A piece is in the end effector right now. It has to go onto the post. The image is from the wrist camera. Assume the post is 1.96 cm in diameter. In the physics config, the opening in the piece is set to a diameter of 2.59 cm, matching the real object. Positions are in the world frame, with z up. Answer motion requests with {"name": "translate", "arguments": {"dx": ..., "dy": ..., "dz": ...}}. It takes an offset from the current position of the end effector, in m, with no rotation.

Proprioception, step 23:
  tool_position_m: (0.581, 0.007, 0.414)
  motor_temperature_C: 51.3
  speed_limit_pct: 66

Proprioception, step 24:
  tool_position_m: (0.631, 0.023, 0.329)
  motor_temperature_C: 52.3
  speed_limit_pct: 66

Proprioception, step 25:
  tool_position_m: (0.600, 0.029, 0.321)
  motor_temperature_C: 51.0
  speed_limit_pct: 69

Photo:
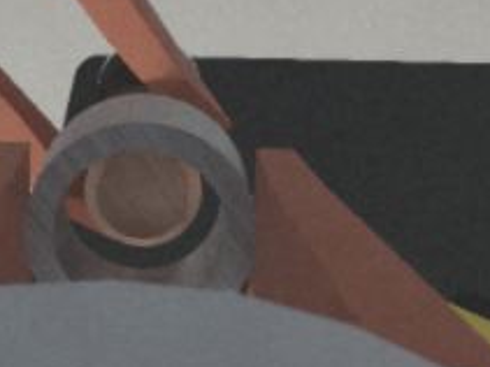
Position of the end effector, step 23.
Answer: (0.581, 0.007, 0.414)
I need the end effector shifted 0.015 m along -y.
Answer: {"name": "translate", "arguments": {"dx": 0.000, "dy": -0.015, "dz": 0.000}}
